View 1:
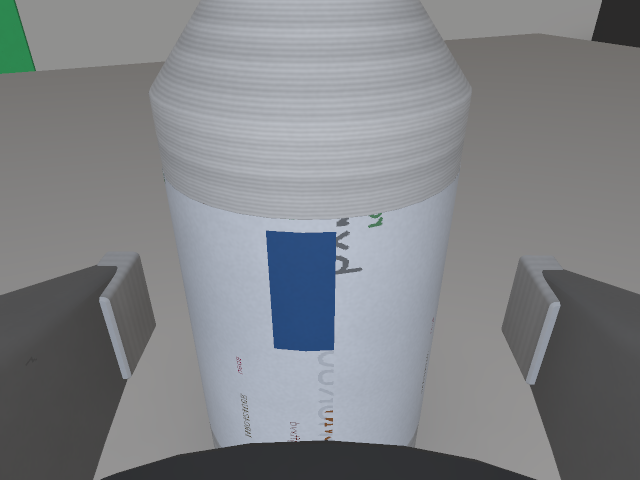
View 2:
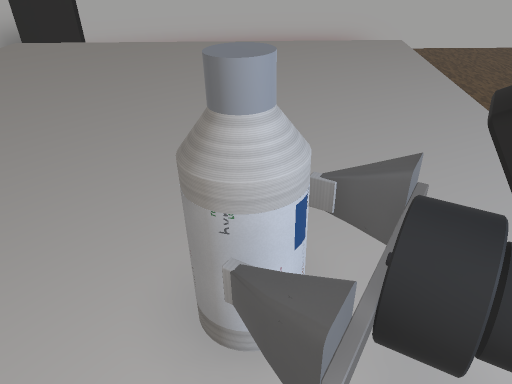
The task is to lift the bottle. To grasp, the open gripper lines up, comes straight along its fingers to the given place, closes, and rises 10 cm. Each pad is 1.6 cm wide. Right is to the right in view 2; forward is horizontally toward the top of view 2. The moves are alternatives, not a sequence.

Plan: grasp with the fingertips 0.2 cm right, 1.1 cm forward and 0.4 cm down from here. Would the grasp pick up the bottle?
No

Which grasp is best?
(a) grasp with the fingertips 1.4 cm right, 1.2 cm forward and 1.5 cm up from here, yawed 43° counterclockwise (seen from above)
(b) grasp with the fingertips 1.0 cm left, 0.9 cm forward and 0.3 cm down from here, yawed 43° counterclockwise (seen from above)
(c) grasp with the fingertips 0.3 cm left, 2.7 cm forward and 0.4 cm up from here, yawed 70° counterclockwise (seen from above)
(b)

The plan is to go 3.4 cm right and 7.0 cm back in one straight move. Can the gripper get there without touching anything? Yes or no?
Yes
